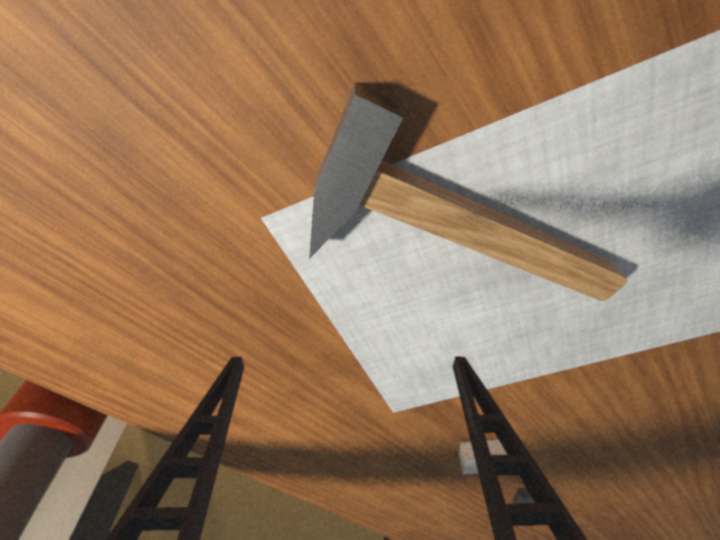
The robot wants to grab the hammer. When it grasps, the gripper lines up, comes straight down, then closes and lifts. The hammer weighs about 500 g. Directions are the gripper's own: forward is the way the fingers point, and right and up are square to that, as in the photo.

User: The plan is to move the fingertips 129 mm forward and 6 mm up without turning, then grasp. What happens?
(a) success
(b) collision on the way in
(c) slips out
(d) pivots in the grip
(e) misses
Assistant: b

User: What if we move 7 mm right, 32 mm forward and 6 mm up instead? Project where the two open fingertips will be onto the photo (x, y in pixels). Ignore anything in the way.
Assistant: (274, 288) and (455, 289)

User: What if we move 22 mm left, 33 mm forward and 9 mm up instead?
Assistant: (202, 281) and (385, 282)

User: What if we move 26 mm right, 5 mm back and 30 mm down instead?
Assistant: (321, 422) and (508, 421)
